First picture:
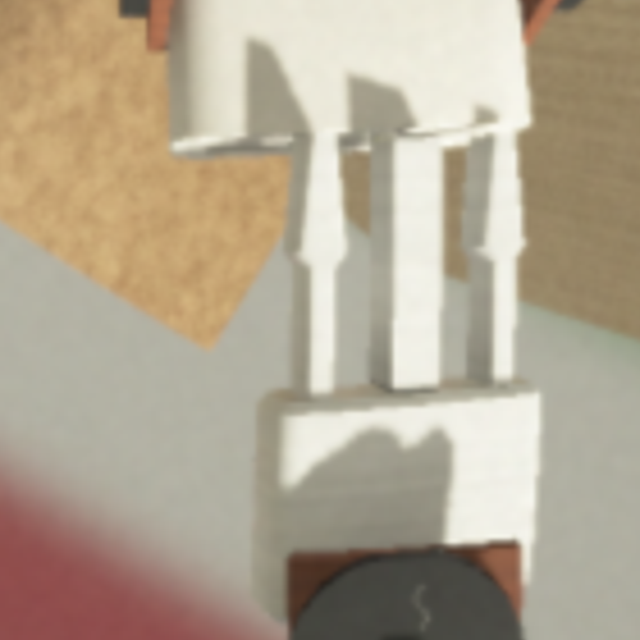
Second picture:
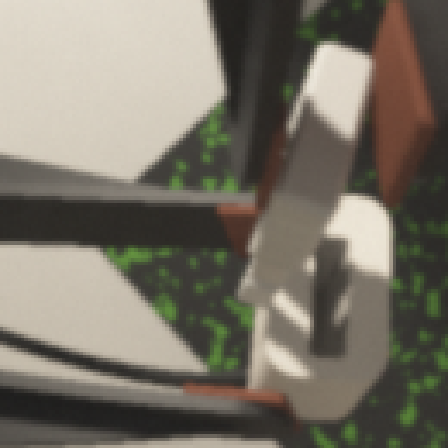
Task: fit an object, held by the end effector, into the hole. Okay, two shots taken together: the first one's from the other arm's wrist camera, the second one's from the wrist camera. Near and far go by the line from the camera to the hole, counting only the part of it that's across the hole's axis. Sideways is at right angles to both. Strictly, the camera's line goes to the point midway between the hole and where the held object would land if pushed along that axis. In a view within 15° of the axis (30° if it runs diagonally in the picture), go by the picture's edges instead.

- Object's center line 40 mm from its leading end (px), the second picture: (320,142)
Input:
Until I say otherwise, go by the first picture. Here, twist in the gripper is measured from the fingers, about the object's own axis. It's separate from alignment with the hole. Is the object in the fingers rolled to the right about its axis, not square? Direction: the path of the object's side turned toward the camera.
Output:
Yes
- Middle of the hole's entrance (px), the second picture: (330,295)
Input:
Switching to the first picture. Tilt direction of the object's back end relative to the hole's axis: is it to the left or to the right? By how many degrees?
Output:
Left, 3°
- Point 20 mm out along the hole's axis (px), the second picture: (354,245)
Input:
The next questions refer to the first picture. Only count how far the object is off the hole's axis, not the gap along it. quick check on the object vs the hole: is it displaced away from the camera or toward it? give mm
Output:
toward the camera, 10.4 mm
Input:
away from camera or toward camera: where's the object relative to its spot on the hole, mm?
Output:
toward camera, 10.4 mm
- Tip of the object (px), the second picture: (269,254)
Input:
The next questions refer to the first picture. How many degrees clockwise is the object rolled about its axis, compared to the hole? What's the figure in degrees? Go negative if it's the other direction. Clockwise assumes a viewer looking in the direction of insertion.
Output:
+12
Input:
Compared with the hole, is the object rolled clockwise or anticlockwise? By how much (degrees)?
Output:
Clockwise, 12°
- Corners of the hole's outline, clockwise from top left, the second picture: (315,233), (350,237), (345,360), (308,356)
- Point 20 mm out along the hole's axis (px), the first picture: (329,335)
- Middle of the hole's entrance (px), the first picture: (321,144)
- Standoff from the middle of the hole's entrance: 0.7 mm
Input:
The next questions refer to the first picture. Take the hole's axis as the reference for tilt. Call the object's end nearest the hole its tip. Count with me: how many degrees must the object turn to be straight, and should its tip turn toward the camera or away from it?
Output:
3 degrees, away from the camera.
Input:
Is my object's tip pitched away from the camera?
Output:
No.
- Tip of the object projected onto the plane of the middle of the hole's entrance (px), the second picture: (268,255)
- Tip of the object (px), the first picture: (405,134)
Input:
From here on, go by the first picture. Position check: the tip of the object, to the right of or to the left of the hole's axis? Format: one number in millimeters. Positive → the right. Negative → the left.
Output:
+8.5
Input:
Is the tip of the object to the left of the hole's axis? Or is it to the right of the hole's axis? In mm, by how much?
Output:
Right, 8.5 mm
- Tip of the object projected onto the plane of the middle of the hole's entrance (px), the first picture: (404,127)
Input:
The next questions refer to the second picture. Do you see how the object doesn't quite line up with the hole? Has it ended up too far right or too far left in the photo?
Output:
It's ended up too far left.
